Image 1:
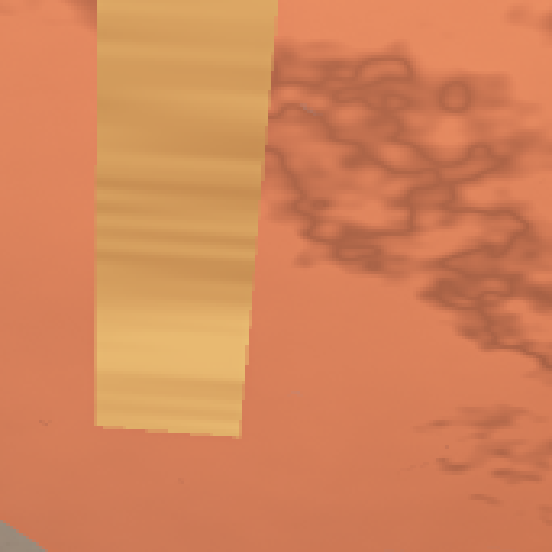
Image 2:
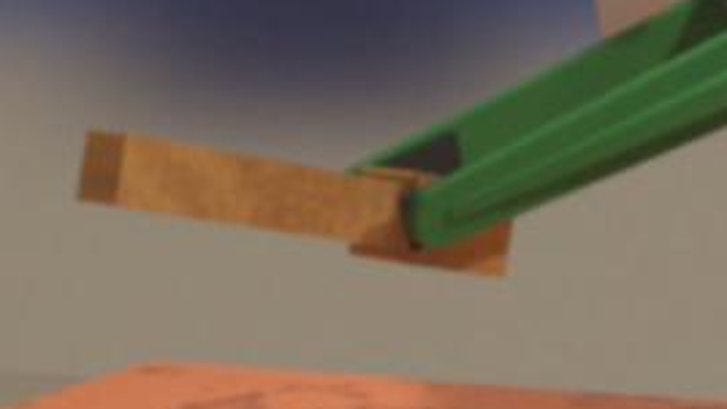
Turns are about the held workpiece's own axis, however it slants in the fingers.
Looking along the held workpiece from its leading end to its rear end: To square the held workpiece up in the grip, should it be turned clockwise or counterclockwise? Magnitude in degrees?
clockwise, 4°
